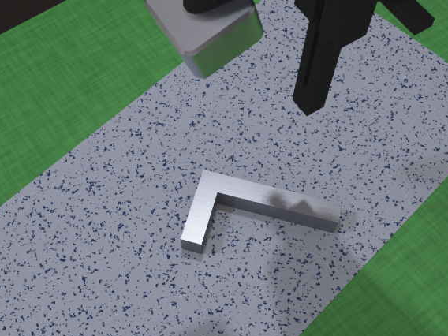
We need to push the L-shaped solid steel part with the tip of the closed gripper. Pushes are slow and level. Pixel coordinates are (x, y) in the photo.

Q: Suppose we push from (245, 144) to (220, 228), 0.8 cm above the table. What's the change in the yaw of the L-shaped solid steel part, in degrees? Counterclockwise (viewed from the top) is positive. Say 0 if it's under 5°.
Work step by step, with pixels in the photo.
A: In the photo, it goes mostly down.
The center of mass is at (248, 206).
The push's line passes left of the center of mass.
Pushing down, left of the center of mass, turns it counterclockwise.
Answer: 38
